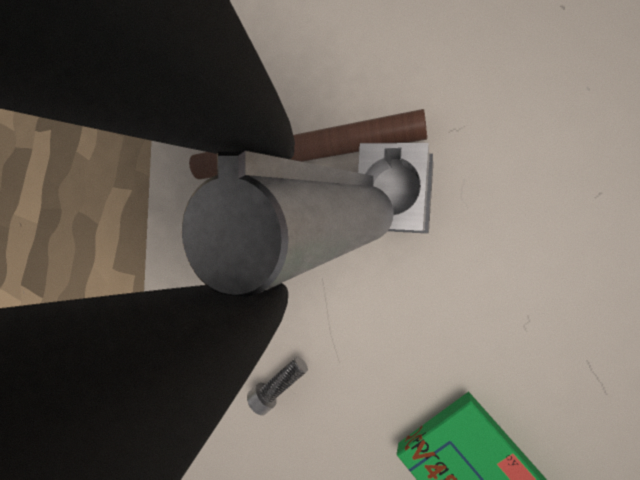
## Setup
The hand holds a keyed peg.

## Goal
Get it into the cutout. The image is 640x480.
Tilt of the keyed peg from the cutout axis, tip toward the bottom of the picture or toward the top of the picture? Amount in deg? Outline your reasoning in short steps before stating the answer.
Tip at [365, 213]
50 mm back along its center line: [289, 226]
If it were straight, that would be at [312, 201]
The difference has a component of 24.4 px toward the bottom of the picture
At about 5.98 px/mm, that's 24.4 / 5.98 = 4.1 mm
Its rear end leans asin(4.1 / 50) = 5° that way, so its tip points toward the top of the picture
So: 5° up
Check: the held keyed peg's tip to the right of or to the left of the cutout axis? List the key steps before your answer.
Tip at [365, 213], cutout at [390, 186]
Gap along the axis ≈ 3.4 mm
Pushed straight in, it lands at [367, 214]
Its miss has a component of 22.7 px to the left
Scale that way ≈ 3.39 px/mm
Offset = 22.7 / 3.39 = 6.7 mm
So: left
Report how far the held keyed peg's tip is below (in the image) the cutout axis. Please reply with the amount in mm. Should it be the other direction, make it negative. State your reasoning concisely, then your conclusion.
Tip at [365, 213], cutout at [390, 186]
Gap along the axis ≈ 3.4 mm
Pushed straight in, it lands at [367, 214]
Its miss has a component of 27.3 px toward the bottom of the picture
Scale that way ≈ 3.39 px/mm
Offset = 27.3 / 3.39 = 8.1 mm
So: 8.1
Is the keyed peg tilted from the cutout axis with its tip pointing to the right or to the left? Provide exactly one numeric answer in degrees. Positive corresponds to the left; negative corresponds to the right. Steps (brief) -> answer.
Tip at [365, 213]
50 mm back along its center line: [289, 226]
If it were straight, that would be at [312, 201]
The difference has a component of 24.4 px to the left
At about 5.63 px/mm, that's 24.4 / 5.63 = 4.3 mm
Its rear end leans asin(4.3 / 50) = 5° that way, so its tip points to the right
So: -5
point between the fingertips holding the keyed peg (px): [273, 222]
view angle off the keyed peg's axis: 15°
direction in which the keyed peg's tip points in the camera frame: [0.37, -0.11, 0.92]
